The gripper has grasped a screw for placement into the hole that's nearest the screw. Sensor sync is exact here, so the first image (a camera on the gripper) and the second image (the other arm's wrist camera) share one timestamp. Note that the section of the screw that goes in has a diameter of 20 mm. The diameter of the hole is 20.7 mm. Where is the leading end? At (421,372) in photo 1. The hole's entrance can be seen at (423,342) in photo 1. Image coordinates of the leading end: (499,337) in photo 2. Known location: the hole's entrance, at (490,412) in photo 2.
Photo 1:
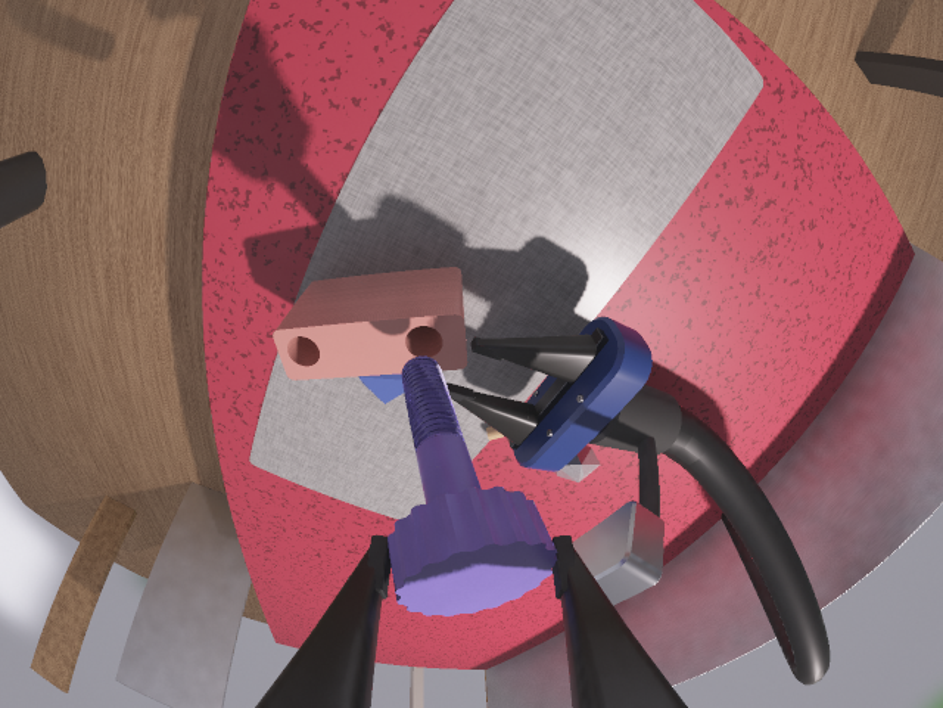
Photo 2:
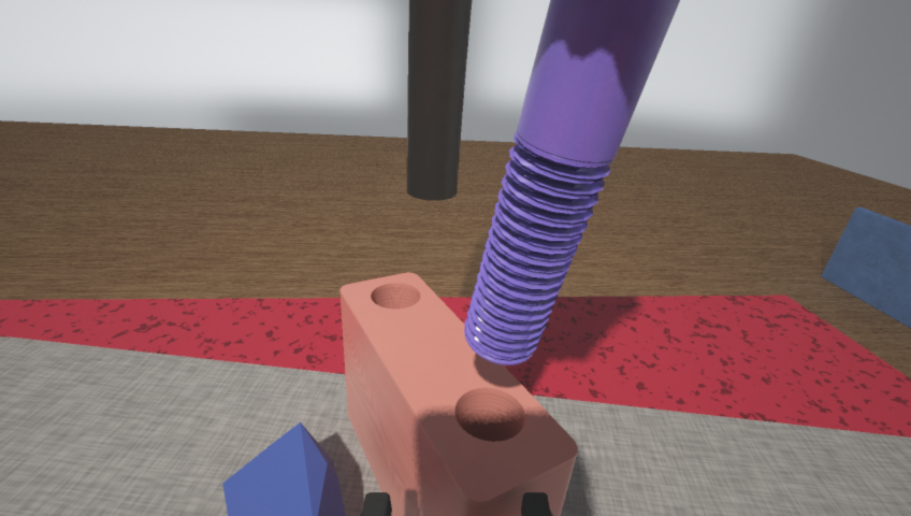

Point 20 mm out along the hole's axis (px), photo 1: (421,363)
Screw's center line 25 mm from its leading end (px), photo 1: (429,404)
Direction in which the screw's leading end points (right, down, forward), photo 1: [-0.24, -0.51, 0.82]
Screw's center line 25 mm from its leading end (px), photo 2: (524,263)
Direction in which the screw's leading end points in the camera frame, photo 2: [-0.17, 0.79, 0.59]
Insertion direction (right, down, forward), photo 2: [-0.06, 0.89, 0.45]
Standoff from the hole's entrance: 27.2 mm
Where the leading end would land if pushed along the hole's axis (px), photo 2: (489,413)
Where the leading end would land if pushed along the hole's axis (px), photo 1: (424,342)
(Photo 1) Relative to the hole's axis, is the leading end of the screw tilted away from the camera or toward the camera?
Away
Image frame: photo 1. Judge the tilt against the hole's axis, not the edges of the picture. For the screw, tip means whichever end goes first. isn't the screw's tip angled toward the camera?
no
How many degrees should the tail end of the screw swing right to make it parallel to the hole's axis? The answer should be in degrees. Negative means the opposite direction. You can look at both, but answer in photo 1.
-11
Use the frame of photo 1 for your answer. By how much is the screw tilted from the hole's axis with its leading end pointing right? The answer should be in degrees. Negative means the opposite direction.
-11
